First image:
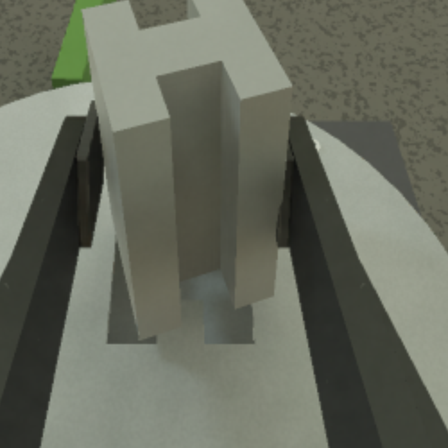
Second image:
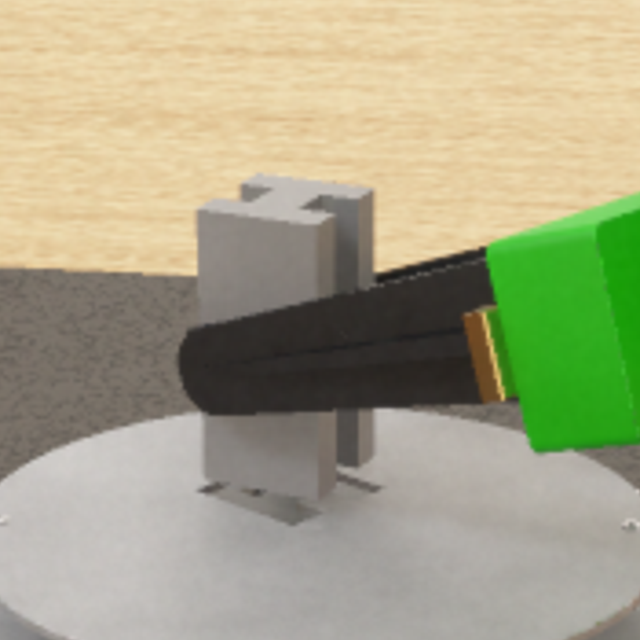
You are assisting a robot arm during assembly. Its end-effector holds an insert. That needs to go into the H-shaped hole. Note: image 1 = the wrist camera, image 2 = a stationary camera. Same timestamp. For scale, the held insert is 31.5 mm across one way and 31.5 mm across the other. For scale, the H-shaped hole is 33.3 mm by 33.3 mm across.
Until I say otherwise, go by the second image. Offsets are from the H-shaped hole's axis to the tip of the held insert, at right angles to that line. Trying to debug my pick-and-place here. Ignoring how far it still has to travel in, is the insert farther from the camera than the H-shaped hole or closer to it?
Farther

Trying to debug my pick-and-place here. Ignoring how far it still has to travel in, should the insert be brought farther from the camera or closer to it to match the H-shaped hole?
Closer

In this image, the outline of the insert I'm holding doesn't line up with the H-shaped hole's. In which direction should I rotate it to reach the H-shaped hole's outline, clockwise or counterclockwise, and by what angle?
Clockwise, 17°.

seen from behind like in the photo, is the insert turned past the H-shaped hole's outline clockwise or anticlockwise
anticlockwise

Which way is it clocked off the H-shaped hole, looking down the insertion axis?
Counterclockwise

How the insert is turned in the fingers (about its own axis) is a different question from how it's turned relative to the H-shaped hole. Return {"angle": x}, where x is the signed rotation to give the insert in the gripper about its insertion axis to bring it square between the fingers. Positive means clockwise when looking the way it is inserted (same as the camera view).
{"angle": 17}

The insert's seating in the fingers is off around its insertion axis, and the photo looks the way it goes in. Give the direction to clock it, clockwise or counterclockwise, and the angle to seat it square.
clockwise, 17°

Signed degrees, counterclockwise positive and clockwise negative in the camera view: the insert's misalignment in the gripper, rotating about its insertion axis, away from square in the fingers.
17°
